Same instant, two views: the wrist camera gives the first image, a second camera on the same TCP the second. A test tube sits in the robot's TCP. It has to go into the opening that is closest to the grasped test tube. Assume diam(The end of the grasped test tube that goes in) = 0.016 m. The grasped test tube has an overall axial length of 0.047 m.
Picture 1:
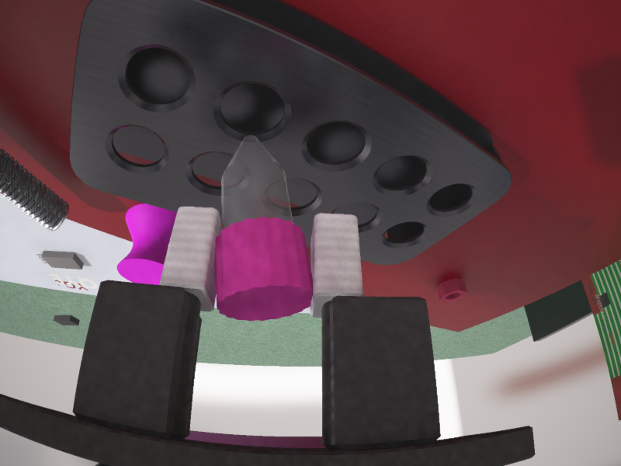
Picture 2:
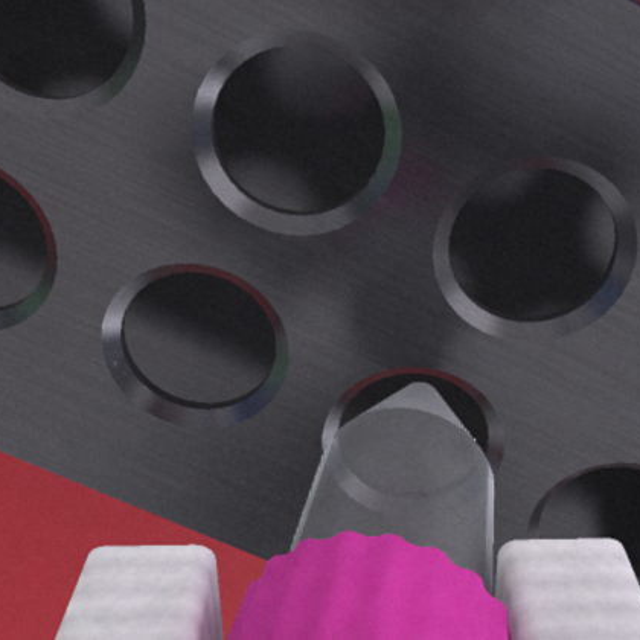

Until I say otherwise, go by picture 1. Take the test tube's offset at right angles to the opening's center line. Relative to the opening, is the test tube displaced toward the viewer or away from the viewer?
Away from the viewer

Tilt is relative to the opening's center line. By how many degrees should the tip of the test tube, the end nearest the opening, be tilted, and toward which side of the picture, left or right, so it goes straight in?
6.5° to the right
